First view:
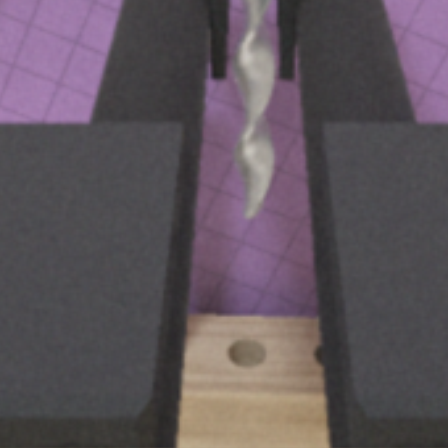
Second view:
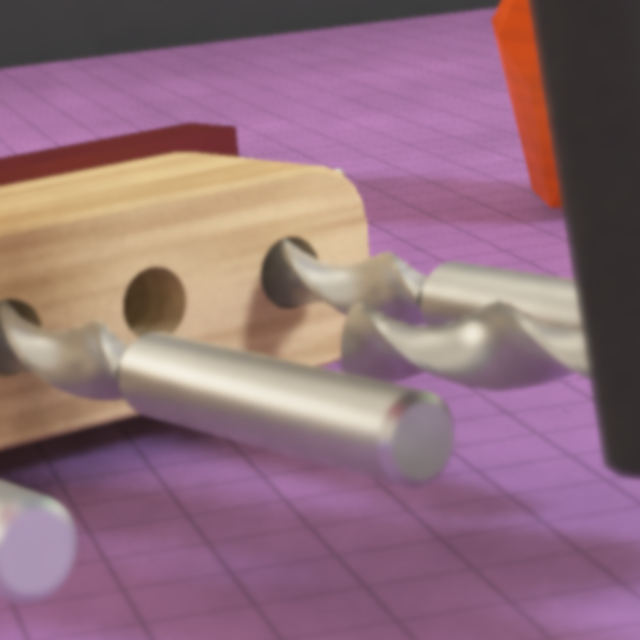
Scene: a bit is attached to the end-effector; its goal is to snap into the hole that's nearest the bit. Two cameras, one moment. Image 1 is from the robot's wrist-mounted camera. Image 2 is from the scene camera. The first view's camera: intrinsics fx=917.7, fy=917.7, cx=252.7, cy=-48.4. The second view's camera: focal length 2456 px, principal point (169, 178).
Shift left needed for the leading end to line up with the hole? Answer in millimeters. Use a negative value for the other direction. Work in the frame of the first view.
0.0
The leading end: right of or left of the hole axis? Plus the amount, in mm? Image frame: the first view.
0.0 mm
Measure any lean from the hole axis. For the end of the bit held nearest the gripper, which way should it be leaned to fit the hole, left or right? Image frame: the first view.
right
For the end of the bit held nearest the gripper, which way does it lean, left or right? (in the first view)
left
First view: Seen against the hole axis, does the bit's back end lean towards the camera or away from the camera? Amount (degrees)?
7° towards
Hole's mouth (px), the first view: (247, 353)
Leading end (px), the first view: (253, 205)
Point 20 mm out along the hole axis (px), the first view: (250, 277)
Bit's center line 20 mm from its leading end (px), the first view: (253, 125)
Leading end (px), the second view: (355, 344)
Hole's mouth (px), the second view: (154, 304)
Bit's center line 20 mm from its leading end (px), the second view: (486, 345)
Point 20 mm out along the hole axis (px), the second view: (254, 324)
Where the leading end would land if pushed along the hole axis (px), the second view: (154, 303)
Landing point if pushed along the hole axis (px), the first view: (247, 353)
